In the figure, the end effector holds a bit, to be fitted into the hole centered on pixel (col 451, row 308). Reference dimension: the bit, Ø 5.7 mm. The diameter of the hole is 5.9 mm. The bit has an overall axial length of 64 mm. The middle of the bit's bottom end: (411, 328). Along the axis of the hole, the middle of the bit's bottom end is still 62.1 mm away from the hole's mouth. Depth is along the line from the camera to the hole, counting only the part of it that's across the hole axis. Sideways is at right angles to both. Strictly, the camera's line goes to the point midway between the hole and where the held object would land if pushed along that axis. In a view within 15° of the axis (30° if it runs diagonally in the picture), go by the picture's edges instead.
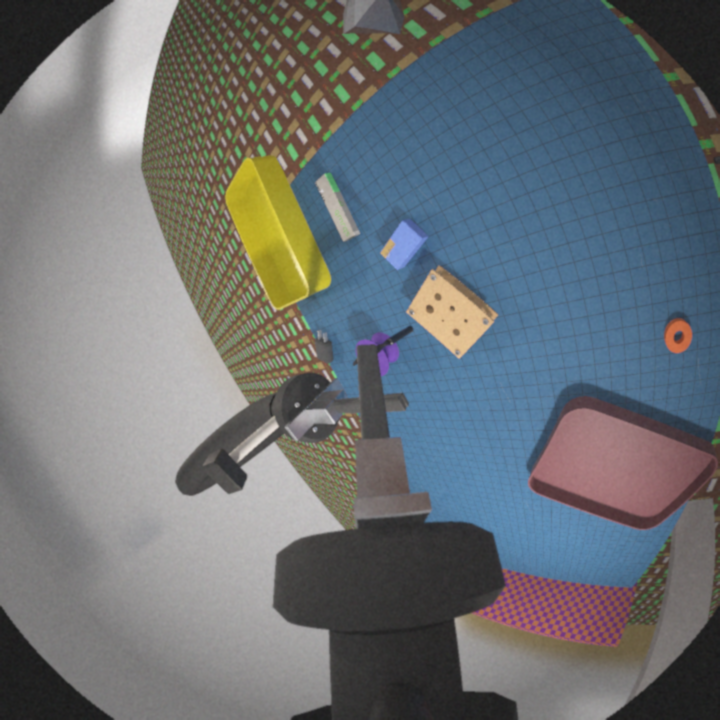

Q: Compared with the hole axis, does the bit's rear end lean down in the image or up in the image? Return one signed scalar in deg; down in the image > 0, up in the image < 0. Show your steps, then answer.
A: Leading end at (411, 328)
50 mm back along its center line: (369, 354)
If it were straight, that would be at (373, 360)
The difference has a component of 6.9 px up in the image
At about 1.49 px/mm, that's 6.9 / 1.49 = 4.6 mm
Its rear end leans asin(4.6 / 50) = 5° that way, so its leading end points down in the image
Answer: -5
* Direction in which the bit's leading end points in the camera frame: [0.69, -0.42, 0.59]
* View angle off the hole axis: 32°
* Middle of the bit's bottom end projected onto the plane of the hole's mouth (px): (443, 301)
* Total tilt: 5°
